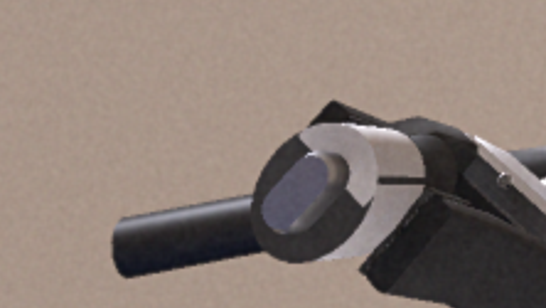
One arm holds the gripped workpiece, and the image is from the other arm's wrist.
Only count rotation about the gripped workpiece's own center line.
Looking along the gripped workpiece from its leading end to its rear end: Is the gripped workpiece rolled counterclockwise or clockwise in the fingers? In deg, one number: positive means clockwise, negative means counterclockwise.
4.9
